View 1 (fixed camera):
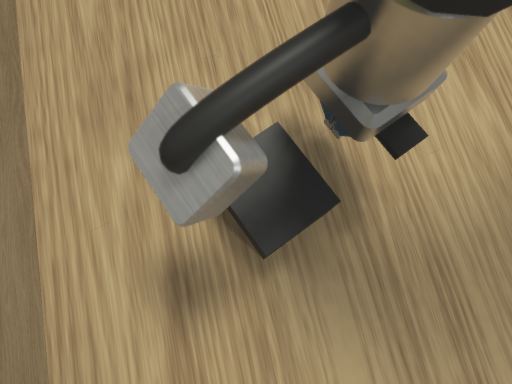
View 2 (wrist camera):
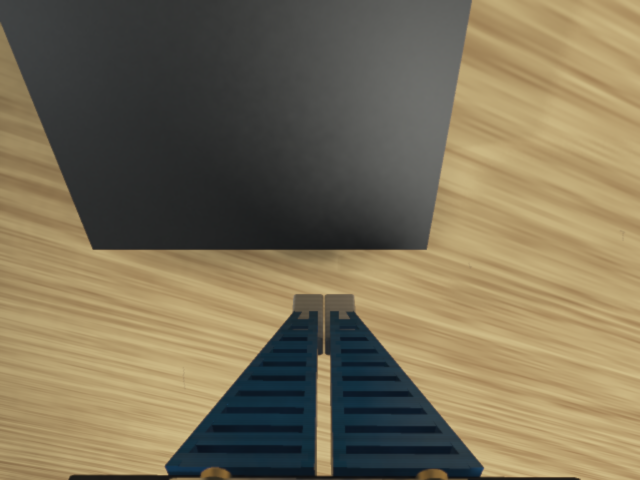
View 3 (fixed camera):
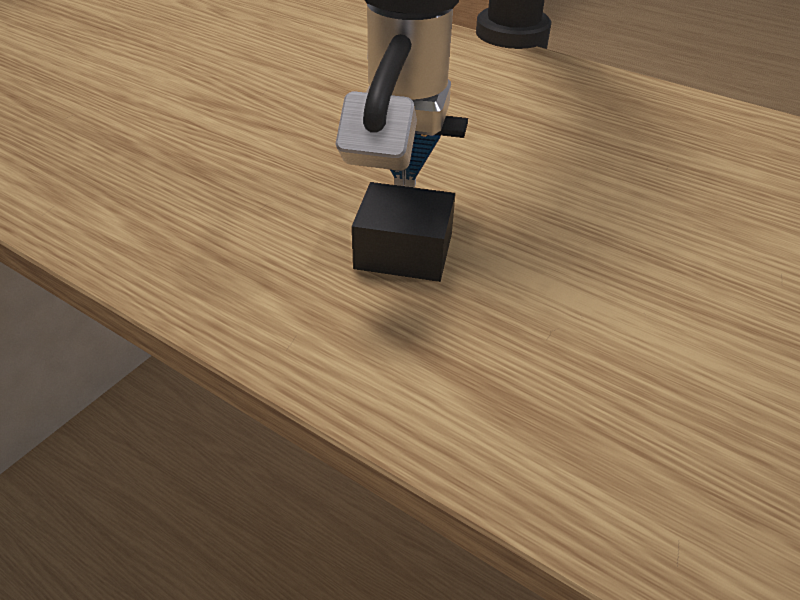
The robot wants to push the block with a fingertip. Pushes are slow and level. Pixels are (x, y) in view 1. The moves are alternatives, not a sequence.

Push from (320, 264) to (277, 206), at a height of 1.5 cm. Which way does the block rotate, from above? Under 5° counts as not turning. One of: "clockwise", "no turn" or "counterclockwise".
no turn

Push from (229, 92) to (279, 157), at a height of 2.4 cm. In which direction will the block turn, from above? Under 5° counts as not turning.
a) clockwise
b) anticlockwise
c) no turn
a

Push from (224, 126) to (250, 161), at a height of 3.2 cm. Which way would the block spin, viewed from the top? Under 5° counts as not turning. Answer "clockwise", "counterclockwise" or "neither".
neither
